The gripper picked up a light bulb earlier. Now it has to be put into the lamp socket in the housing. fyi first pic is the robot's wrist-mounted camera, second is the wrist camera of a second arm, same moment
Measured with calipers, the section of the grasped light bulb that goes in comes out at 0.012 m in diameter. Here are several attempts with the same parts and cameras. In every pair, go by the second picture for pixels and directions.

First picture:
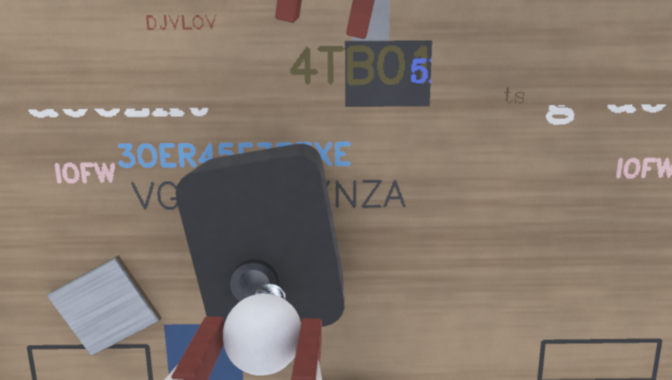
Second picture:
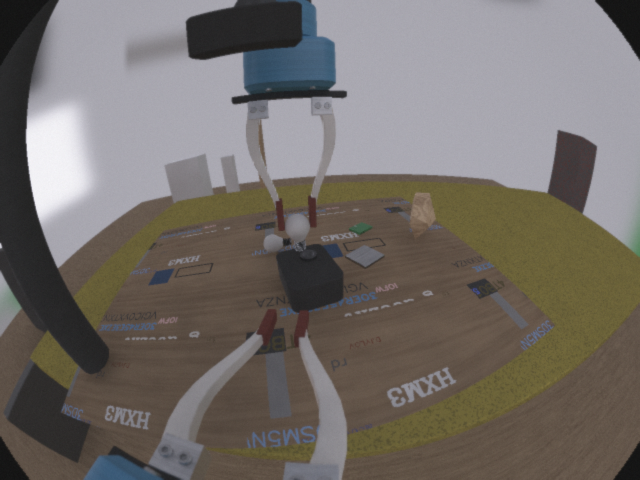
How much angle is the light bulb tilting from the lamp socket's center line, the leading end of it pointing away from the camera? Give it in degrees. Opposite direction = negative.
1.3
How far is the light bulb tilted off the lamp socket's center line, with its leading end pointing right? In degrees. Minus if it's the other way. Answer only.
2.2
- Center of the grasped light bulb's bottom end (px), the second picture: (300, 248)
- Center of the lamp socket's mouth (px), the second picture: (308, 254)
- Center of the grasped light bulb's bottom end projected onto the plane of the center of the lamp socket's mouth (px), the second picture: (301, 254)

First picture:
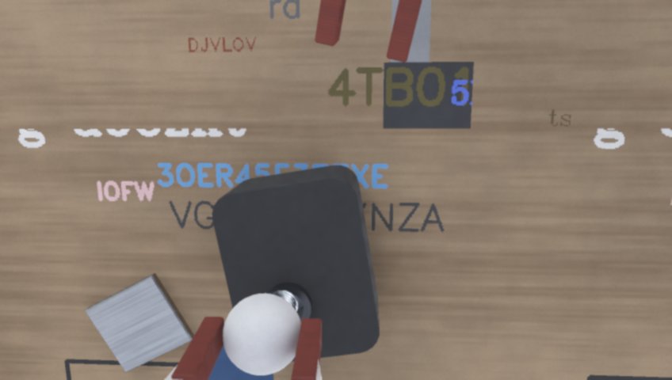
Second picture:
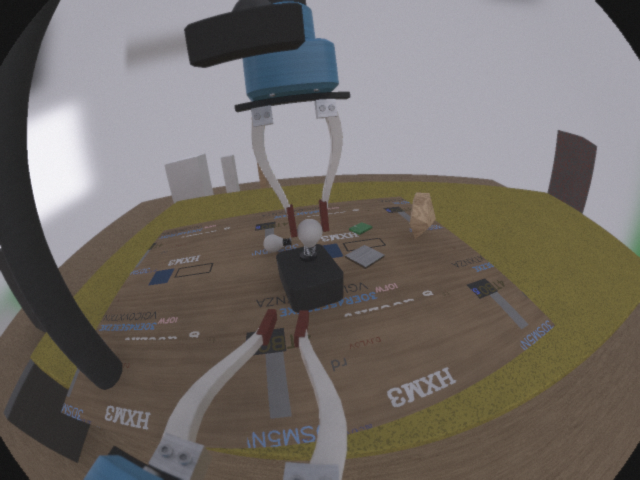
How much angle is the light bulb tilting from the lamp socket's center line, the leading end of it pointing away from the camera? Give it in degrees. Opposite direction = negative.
4.6
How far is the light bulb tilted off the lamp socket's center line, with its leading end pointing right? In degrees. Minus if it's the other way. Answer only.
-4.7
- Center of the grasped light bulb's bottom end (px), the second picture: (309, 253)
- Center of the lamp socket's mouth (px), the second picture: (308, 254)
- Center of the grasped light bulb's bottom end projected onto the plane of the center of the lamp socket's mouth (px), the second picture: (309, 255)
